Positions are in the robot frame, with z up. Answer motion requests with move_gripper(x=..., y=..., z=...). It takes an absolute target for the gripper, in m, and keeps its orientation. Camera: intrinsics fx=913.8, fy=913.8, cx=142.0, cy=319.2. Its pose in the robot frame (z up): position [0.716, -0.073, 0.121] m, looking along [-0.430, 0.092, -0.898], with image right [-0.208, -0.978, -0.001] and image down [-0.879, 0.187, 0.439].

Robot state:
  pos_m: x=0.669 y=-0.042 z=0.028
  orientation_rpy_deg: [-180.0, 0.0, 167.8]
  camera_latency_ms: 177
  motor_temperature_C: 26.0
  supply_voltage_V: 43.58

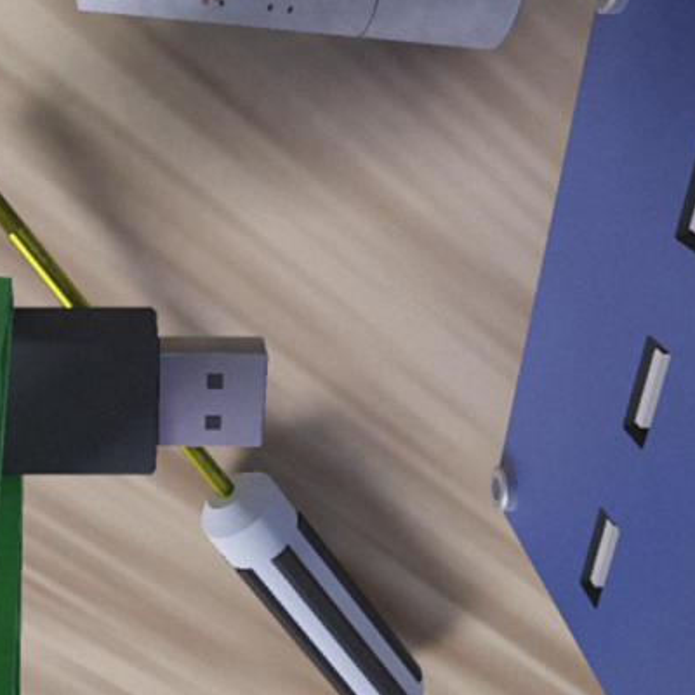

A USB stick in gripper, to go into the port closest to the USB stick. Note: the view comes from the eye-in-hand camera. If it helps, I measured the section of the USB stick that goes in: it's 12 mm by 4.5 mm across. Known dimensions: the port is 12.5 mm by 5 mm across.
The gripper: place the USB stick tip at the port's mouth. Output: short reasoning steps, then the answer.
Now at x=0.669 y=-0.042 z=0.028
Move by x=-0.009 y=-0.042 z=0.000
x: 0.669 - 0.009 = 0.660
y: -0.042 - 0.042 = -0.084
z: 0.028 + 0.000 = 0.028
Answer: move_gripper(x=0.660, y=-0.084, z=0.028)
